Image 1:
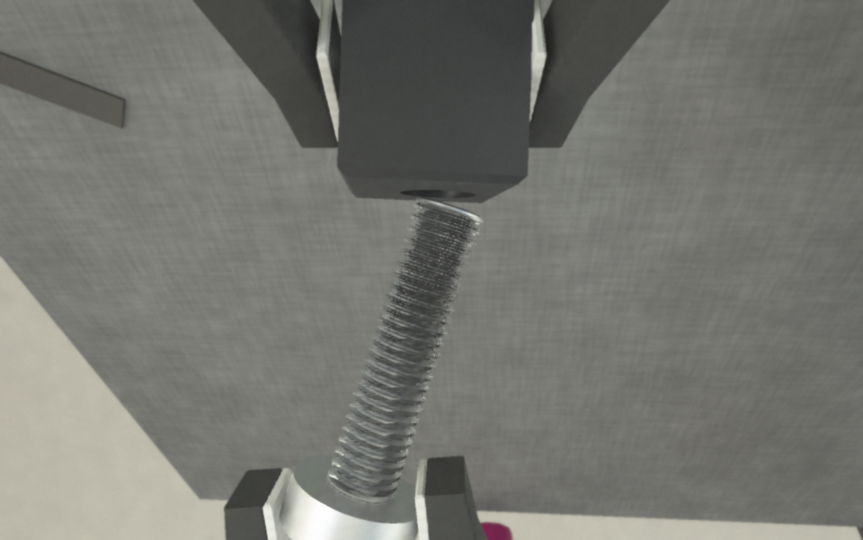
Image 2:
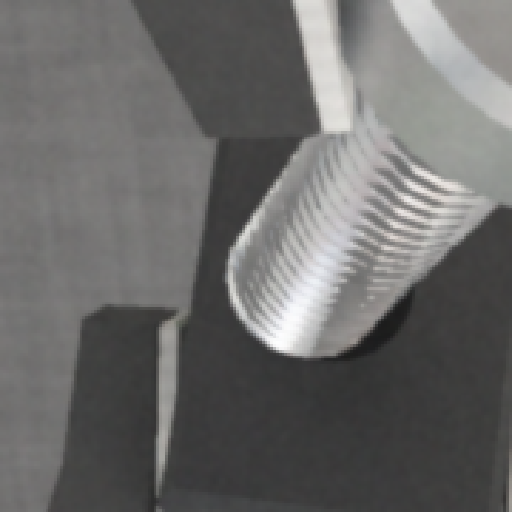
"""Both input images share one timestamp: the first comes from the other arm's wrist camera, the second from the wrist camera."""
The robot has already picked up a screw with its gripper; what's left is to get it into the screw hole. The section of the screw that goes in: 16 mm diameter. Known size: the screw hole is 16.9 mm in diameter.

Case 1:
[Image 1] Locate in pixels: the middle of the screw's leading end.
(450, 207)
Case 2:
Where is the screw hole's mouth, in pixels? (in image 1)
(437, 194)
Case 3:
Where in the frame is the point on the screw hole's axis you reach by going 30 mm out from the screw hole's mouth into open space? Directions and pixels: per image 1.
(433, 329)
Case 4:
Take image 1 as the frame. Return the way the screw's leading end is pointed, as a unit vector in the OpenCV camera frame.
[0.31, -0.95, -0.03]
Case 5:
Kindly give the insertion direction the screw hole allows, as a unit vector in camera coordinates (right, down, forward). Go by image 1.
[0.04, -1.00, -0.03]
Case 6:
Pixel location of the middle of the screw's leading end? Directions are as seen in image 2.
(302, 285)
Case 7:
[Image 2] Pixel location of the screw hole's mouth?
(332, 282)
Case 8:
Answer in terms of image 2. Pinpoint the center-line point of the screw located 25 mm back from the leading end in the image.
(373, 199)
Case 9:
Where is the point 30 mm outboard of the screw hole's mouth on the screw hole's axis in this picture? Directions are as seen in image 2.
(329, 168)
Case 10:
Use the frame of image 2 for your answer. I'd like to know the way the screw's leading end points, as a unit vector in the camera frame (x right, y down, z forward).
[-0.37, 0.19, 0.91]
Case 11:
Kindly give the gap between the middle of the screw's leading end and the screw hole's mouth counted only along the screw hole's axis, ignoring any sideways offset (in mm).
3.0
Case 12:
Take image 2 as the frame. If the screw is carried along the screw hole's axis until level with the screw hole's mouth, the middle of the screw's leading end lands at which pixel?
(303, 294)
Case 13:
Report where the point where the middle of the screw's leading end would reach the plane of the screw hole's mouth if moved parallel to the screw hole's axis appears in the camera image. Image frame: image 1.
(451, 193)
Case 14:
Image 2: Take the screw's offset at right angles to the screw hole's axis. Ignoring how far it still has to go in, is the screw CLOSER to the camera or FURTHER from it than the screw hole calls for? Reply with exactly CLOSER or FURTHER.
CLOSER
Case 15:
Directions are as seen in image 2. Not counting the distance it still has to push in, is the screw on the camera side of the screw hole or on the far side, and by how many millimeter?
On the camera side, 1.1 mm.
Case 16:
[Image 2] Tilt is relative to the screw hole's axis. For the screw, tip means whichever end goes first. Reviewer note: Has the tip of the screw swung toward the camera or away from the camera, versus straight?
The tip has swung 1.7° away from the camera.
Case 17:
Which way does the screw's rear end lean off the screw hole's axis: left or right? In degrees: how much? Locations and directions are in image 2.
15.9° right
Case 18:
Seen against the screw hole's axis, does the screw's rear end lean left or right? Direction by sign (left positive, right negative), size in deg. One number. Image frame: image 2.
-15.9
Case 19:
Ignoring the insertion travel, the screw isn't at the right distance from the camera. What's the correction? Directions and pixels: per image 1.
Move it farther from the camera.
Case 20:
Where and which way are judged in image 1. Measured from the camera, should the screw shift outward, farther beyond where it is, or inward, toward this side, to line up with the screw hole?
Outward
